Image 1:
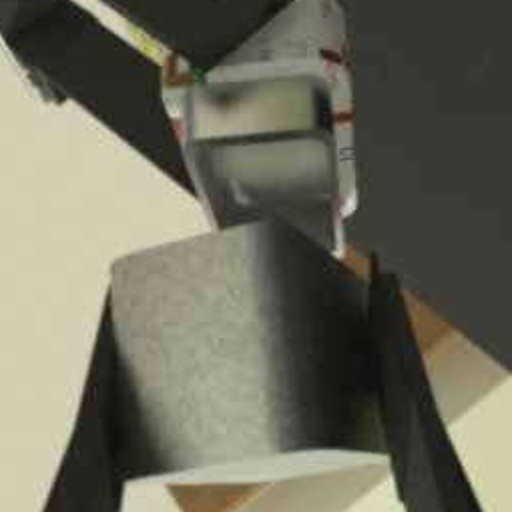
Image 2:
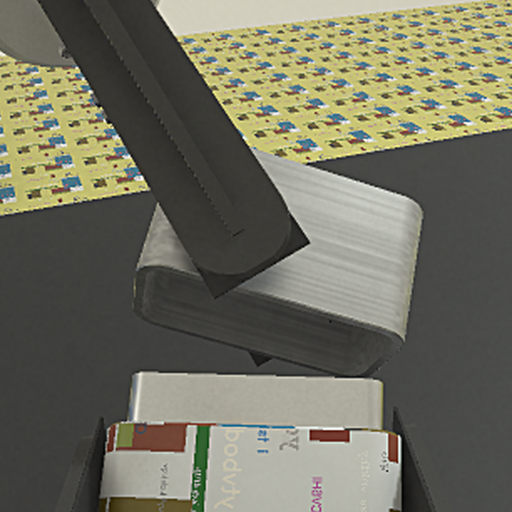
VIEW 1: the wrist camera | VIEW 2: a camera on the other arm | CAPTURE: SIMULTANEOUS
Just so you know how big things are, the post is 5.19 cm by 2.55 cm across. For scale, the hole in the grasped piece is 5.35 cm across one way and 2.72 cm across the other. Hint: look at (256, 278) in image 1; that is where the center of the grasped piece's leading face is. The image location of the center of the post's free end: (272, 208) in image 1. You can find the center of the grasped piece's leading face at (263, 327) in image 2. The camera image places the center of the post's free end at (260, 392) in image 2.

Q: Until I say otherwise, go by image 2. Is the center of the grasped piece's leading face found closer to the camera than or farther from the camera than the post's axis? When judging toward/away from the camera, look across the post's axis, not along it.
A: closer
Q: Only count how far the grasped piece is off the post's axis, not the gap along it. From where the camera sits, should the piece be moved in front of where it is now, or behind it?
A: behind
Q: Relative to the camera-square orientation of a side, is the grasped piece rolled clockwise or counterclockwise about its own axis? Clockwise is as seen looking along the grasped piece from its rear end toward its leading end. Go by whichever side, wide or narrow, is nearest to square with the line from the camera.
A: counterclockwise
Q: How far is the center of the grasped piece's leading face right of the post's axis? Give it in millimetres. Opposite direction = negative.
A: 0
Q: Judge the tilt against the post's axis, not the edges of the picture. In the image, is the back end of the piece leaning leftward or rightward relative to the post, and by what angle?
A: Rightward, 9°
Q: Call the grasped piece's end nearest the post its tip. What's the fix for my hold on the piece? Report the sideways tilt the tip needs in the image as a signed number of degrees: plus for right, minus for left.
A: 9°
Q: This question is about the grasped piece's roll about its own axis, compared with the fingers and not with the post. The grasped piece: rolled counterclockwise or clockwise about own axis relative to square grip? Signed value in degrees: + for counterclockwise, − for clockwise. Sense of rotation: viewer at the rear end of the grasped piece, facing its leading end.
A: 22
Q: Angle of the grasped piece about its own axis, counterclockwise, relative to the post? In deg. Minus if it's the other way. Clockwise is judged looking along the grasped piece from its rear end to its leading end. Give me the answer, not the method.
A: 16
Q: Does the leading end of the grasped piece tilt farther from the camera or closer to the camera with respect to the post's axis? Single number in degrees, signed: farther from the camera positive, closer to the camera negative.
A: -4
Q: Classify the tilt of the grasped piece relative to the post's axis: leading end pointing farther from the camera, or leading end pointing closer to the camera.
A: closer
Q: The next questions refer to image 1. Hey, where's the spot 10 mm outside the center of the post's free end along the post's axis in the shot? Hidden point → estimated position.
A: (274, 256)
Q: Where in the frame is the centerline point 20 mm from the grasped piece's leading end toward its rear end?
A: (271, 390)
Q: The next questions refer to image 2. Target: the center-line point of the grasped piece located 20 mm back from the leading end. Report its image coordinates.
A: (280, 250)
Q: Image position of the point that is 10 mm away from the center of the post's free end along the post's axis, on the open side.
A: (262, 349)
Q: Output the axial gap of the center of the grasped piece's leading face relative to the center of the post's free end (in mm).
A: 14
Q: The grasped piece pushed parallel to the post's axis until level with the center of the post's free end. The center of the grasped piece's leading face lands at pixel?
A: (259, 388)
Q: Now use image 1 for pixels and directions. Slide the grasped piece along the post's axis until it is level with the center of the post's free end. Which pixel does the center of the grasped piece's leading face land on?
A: (254, 210)
